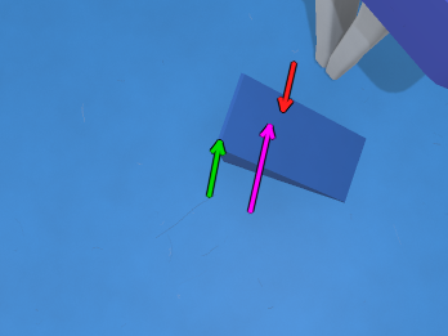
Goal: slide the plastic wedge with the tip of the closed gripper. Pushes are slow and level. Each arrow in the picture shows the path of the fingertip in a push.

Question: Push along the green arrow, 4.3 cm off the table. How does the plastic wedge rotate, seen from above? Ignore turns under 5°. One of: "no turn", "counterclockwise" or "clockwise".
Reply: clockwise
